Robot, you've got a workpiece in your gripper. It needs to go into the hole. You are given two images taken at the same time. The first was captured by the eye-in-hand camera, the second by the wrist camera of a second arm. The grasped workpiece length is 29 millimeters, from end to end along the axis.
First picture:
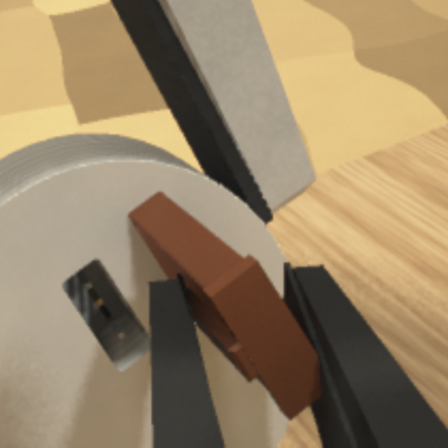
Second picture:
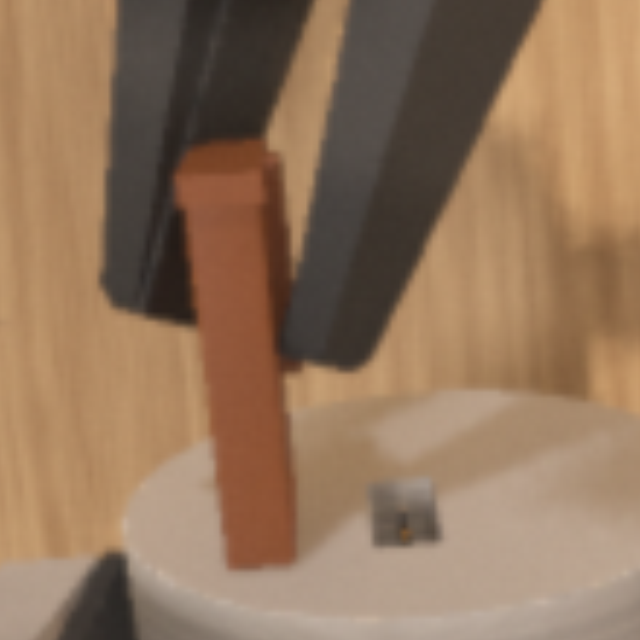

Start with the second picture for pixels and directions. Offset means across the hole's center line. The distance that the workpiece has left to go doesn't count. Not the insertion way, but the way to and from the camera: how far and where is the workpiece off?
2.3 mm too close to the camera
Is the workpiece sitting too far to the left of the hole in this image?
Yes
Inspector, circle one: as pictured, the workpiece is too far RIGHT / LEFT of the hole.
Left
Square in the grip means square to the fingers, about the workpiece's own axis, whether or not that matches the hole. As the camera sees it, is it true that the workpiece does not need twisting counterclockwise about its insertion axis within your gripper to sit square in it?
Yes
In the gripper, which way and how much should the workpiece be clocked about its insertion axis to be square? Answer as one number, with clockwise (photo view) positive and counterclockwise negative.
28°
